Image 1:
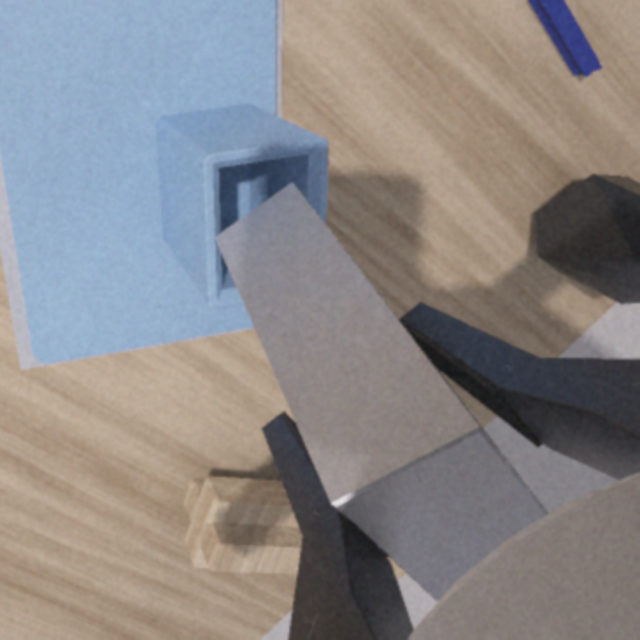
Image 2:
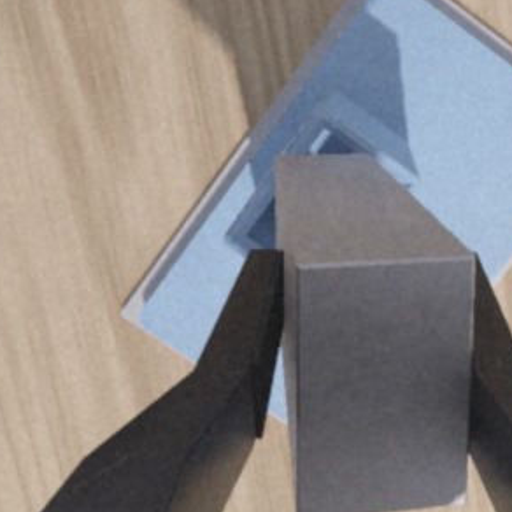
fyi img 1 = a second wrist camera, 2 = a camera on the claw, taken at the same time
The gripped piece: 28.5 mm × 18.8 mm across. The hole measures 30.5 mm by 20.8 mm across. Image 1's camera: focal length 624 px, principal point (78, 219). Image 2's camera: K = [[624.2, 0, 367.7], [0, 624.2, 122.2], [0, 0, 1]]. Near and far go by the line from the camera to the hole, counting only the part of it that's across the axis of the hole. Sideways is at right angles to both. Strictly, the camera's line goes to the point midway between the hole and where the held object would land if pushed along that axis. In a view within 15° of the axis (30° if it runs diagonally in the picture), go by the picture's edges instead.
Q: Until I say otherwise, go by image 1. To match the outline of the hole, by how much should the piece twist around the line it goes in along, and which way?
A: Clockwise, 36°.

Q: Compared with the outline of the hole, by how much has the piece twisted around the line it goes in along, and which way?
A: Anticlockwise, 36°.

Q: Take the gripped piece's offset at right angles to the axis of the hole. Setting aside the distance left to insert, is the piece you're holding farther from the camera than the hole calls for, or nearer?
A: Farther

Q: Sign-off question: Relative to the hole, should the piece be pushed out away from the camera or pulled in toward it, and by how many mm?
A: In toward the camera, 1.0 mm

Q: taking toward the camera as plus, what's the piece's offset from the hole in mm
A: -1.0 mm

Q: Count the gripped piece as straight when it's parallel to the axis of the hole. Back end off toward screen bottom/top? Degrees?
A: Toward screen bottom, 10°

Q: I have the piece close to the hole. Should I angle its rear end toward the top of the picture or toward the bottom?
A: Top

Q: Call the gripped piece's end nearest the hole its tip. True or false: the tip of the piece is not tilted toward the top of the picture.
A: False

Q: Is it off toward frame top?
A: No
